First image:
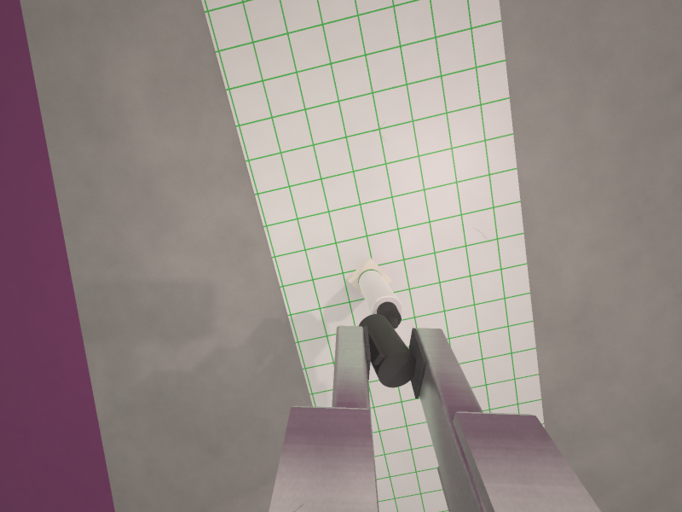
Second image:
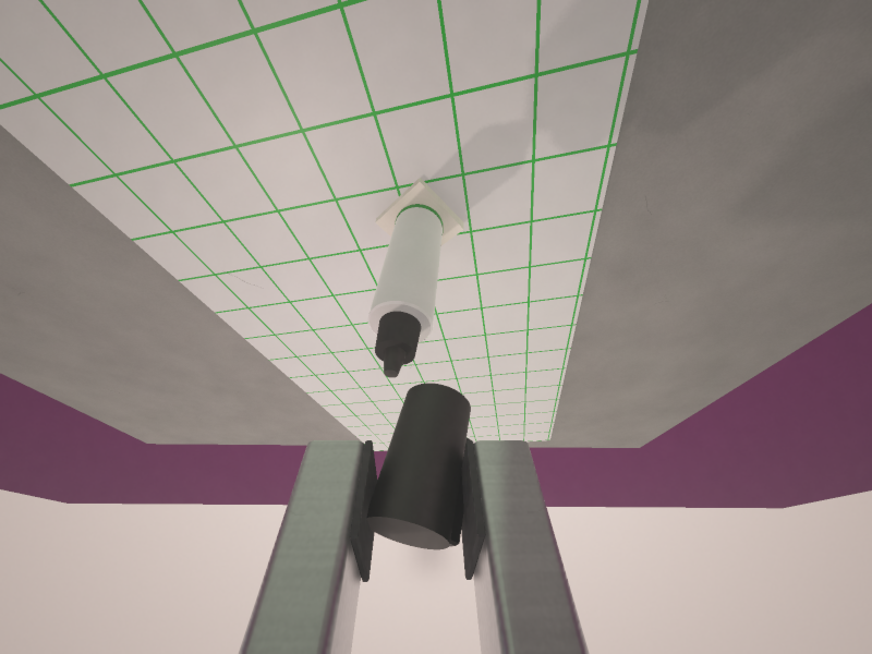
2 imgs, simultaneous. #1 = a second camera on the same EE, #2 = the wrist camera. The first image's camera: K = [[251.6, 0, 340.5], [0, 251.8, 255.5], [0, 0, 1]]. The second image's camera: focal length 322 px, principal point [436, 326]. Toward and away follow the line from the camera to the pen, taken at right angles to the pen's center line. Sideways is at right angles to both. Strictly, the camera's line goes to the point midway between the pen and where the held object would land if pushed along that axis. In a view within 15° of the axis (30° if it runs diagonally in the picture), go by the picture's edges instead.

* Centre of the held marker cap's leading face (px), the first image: [373, 328]
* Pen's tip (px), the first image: [394, 325]
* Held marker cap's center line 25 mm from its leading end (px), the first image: [393, 363]
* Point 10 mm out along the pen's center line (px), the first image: [400, 335]
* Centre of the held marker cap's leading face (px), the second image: [438, 402]
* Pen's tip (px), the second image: [391, 373]
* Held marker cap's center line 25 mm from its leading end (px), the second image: [411, 511]
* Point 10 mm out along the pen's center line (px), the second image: [384, 409]
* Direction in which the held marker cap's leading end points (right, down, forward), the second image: [0.21, -0.67, 0.71]
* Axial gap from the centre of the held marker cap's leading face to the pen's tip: 6.1 mm
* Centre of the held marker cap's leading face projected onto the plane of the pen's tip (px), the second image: [439, 382]
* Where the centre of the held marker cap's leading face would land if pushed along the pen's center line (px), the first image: [371, 322]

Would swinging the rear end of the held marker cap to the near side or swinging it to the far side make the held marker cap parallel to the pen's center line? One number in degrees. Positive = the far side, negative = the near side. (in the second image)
+3

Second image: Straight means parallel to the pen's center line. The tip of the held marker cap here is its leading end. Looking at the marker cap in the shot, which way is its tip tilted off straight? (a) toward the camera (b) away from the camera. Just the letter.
b

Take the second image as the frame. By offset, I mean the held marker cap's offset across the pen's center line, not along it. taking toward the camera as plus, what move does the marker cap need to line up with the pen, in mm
+1.0 mm

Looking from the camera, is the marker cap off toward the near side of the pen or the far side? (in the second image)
Far side

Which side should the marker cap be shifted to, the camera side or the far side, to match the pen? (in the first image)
The far side, 7.3 mm.

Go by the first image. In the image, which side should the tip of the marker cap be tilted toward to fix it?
Right

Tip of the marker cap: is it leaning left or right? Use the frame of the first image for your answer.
Left.
